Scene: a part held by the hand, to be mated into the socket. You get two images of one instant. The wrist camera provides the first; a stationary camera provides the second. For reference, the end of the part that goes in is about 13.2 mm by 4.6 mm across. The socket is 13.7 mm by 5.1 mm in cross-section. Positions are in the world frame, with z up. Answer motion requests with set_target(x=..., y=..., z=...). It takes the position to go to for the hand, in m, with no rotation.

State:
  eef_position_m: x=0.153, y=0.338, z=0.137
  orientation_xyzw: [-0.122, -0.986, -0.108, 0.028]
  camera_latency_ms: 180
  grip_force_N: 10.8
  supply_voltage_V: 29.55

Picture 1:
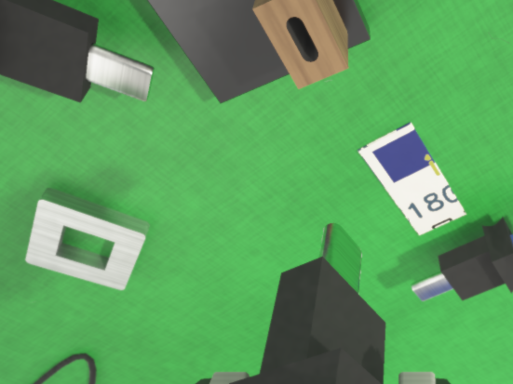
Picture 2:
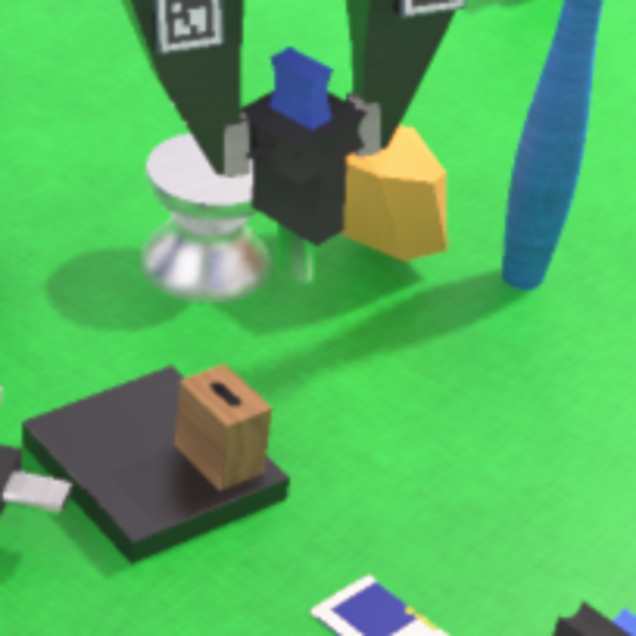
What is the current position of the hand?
x=0.153, y=0.338, z=0.137

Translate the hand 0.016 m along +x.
set_target(x=0.169, y=0.338, z=0.137)
